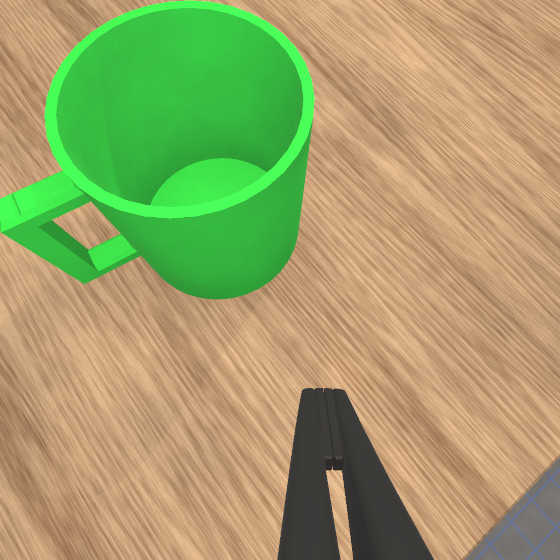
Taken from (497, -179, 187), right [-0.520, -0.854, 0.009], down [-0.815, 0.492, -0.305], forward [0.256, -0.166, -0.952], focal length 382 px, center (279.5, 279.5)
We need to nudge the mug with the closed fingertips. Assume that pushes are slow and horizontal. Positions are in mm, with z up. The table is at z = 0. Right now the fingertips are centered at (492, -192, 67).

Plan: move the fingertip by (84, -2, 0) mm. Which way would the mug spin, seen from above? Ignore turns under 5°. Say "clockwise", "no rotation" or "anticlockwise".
no rotation
